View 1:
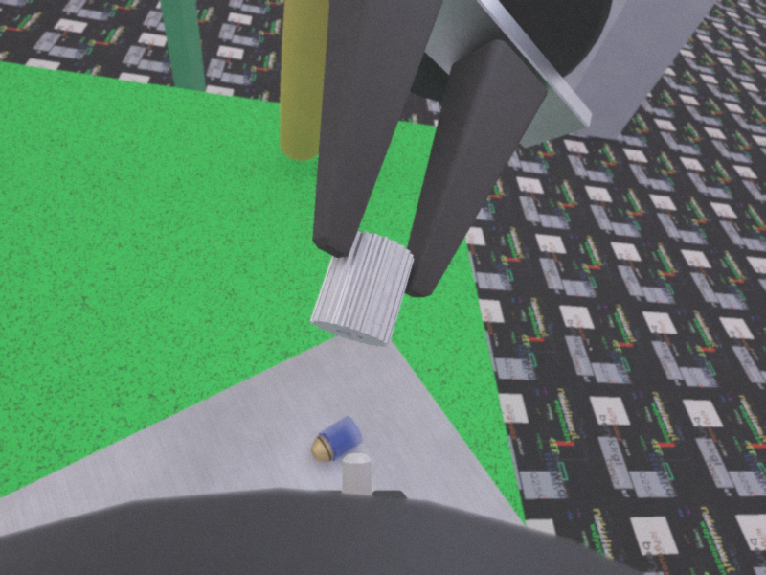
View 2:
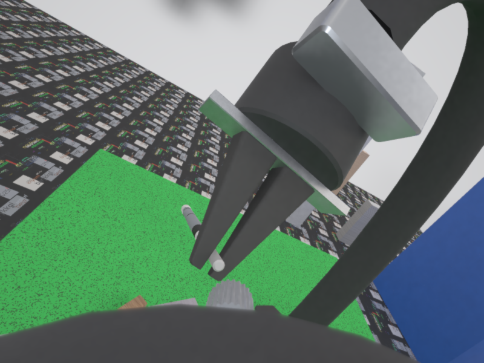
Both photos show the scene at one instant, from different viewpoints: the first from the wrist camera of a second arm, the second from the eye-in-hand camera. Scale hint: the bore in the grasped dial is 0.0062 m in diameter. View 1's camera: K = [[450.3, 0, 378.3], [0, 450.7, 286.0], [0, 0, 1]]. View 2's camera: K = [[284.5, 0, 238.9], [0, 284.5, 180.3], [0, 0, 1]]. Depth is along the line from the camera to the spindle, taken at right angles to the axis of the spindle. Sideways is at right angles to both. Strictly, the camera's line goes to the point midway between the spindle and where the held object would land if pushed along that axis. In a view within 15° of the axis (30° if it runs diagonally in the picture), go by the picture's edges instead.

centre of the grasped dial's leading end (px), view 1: [349, 334]
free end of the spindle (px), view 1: [356, 455]
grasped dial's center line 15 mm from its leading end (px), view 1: [368, 272]
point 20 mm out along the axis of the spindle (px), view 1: [357, 355]
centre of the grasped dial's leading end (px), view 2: [230, 301]
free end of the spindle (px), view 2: [219, 266]
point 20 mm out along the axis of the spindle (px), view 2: [229, 284]
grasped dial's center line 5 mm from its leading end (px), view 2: [229, 307]
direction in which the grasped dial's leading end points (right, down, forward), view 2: [0.01, -0.01, 1.00]
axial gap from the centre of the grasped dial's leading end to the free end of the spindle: 24.8 mm
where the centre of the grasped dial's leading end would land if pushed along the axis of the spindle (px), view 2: [217, 276]
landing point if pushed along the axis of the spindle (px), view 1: [348, 450]
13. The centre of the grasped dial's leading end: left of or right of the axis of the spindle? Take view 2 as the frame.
left
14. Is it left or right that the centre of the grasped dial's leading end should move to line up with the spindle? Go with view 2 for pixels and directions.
right
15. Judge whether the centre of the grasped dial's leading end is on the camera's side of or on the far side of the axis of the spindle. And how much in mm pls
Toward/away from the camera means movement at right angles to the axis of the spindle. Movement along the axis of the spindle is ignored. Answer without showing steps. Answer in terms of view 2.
3.7 mm to the far side
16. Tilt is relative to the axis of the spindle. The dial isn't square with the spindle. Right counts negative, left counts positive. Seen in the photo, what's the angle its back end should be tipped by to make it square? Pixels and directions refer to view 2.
-13°
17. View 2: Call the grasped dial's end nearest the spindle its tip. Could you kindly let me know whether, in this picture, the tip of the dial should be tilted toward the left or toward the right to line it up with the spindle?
The tip should be tilted toward the left.
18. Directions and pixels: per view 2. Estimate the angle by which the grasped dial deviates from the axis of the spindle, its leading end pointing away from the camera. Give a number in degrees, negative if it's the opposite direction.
12
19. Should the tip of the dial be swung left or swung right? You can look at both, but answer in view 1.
It should be swung right.
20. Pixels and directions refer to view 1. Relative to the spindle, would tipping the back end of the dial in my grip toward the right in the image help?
No
